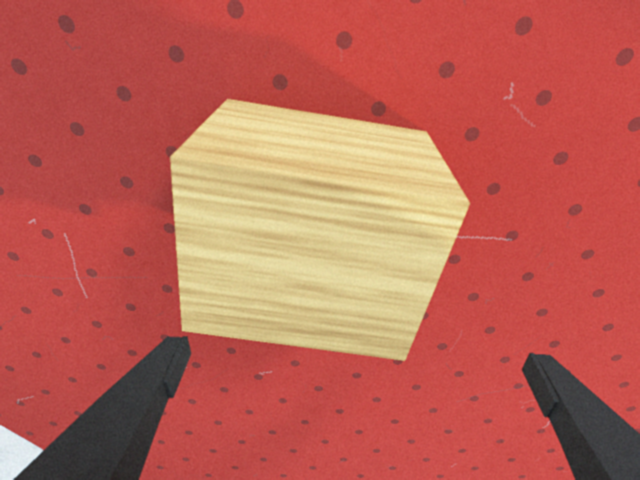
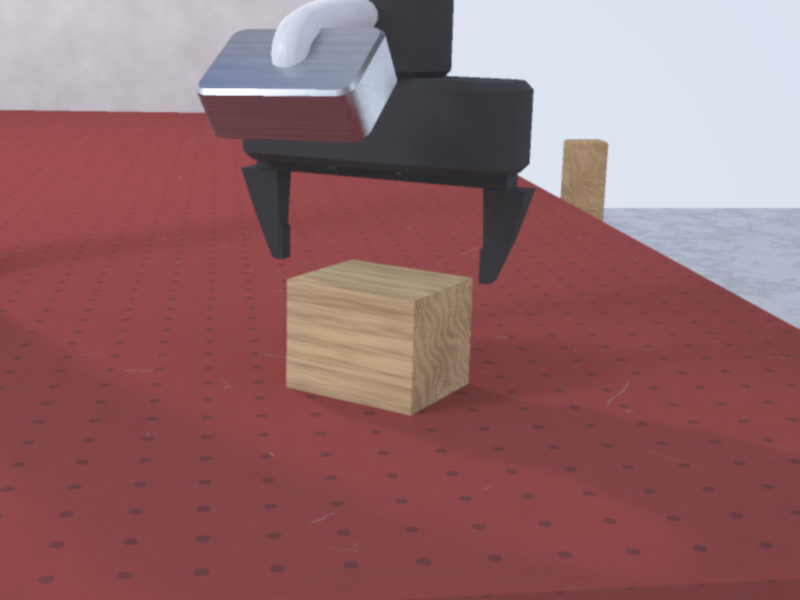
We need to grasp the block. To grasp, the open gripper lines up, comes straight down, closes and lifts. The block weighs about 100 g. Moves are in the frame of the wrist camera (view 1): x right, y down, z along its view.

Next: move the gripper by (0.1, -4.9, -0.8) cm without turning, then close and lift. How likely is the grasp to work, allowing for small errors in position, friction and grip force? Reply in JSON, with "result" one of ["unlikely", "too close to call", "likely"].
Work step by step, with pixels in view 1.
Open fingertips: (185, 180) and (543, 195)
Their height above the table: 2.6 cm
Way in: clear.
The fingers overlap it by 2.4 cm from their tips.
Width at the pads: 6.7 cm
Once gripped, the pads press on it about 10° from head-on.
Weight: about 100 g
Center of mass: (312, 224), 1.4 cm horizontally from the middle of where it's gripped
The pads can hold that.
Answer: {"result": "likely"}

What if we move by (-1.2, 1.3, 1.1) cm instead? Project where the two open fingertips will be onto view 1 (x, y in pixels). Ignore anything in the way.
(164, 375) and (470, 390)

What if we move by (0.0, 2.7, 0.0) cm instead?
(190, 432) and (524, 450)

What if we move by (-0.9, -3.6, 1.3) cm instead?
(176, 229) and (476, 242)

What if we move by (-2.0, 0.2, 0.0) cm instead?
(124, 350) and (457, 366)
